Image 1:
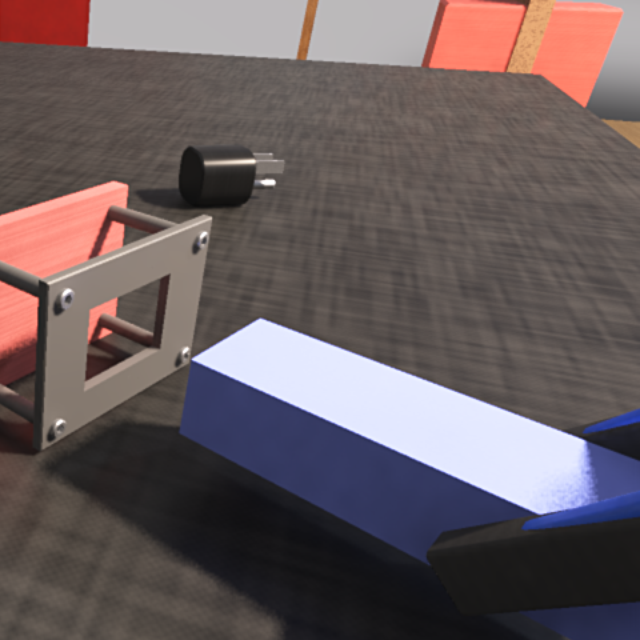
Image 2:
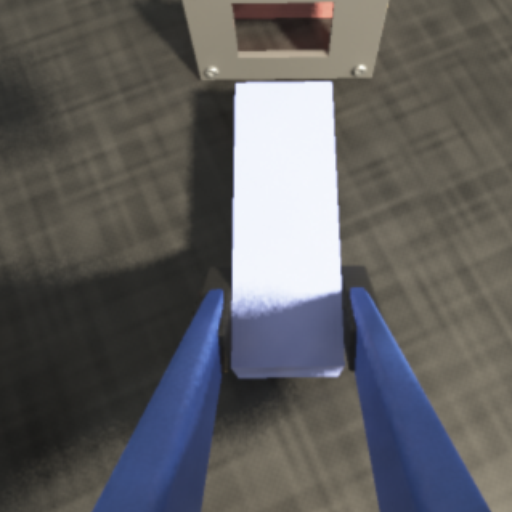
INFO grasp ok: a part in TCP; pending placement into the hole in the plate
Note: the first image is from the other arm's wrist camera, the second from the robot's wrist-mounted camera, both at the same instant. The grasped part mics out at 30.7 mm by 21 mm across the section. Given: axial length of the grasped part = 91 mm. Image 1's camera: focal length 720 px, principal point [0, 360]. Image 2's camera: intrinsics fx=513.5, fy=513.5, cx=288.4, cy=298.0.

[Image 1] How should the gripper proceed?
It's lined up and straight, so guide it straight in.
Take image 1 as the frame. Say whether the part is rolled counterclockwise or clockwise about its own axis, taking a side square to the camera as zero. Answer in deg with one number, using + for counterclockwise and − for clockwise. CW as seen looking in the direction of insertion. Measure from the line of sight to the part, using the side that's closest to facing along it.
33
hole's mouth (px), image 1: [128, 331]
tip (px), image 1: [220, 374]
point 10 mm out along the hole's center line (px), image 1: [157, 344]
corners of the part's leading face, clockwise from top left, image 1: [191, 359], [260, 318], [245, 387], [179, 433]
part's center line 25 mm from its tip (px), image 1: [315, 417]
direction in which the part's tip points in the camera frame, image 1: [-0.68, -0.38, 0.63]
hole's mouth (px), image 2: [283, 31]
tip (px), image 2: [284, 103]
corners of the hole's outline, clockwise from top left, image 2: [230, 3], [334, 2], [328, 56], [237, 58]
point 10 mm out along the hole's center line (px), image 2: [283, 55]
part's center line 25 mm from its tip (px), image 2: [285, 169]
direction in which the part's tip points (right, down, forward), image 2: [-0.02, -0.96, 0.28]
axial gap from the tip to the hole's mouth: 29 mm
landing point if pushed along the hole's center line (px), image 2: [283, 33]
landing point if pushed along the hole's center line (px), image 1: [127, 333]
